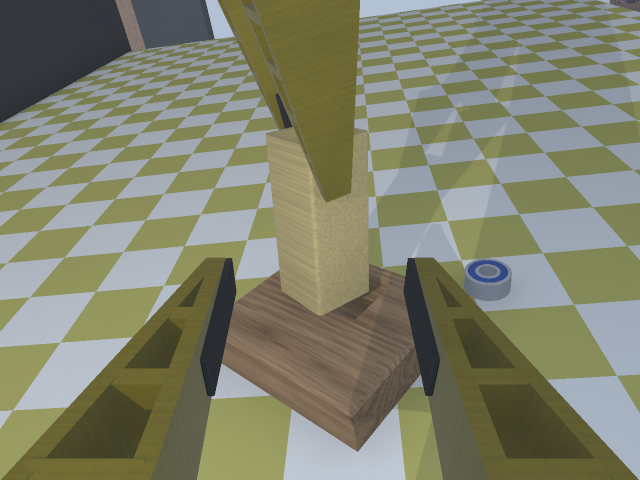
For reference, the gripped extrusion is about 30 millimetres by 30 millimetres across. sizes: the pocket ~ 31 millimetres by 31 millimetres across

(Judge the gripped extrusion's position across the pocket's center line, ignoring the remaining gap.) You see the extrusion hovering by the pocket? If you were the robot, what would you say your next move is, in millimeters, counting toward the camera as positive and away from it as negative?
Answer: -4 mm

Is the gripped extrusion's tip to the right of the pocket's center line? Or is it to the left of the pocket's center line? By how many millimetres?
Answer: Left, 10 mm

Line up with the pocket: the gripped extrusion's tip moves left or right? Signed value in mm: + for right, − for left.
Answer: 10

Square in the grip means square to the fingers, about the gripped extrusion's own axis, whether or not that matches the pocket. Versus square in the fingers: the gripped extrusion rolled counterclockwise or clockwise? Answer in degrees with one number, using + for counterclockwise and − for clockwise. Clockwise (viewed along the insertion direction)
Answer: 20

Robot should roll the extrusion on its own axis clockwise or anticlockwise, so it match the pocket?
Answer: anticlockwise

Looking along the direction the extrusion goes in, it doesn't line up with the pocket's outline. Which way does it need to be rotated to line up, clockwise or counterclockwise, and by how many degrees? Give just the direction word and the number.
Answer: counterclockwise 10

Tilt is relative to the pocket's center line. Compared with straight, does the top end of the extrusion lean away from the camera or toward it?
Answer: away

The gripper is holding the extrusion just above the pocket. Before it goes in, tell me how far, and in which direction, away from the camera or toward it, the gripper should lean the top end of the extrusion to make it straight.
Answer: 5 degrees, toward the camera

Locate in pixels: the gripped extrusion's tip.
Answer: [324, 289]

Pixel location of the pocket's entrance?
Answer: [347, 290]

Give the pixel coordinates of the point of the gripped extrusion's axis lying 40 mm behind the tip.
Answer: [320, 209]

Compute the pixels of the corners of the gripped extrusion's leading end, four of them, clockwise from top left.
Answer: [279, 289], [329, 266], [371, 290], [319, 316]

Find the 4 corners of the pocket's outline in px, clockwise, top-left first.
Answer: [302, 297], [342, 264], [393, 282], [353, 320]

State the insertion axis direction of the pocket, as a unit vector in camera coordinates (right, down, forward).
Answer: [0.14, 0.84, 0.52]

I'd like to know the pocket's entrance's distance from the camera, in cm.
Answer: 23.2 cm

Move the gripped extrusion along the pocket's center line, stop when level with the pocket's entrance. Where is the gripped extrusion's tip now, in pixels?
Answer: [326, 298]
